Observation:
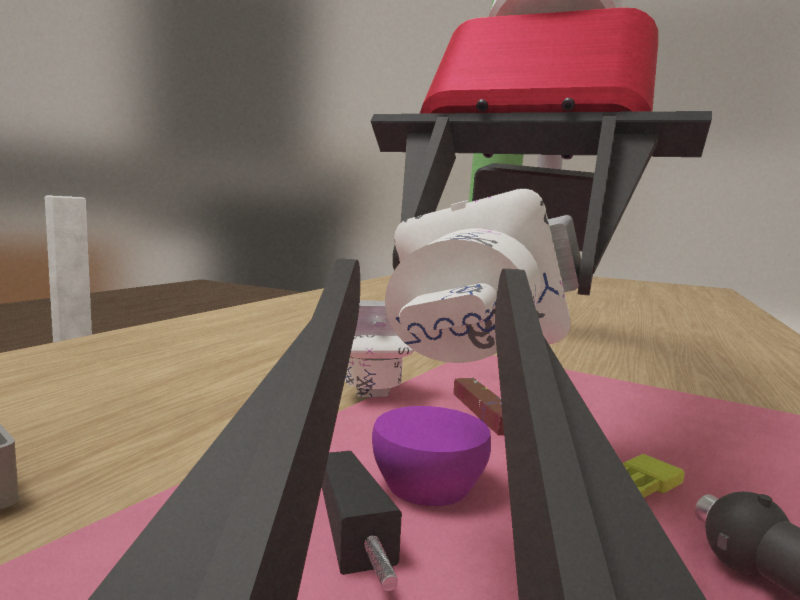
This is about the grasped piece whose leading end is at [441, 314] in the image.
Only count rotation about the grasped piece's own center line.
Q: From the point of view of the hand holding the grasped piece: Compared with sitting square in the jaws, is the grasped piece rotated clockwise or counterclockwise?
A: Clockwise
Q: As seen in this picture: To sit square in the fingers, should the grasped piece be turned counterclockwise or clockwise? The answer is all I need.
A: Clockwise
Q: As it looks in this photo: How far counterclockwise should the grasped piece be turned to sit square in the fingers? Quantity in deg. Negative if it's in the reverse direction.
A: -17
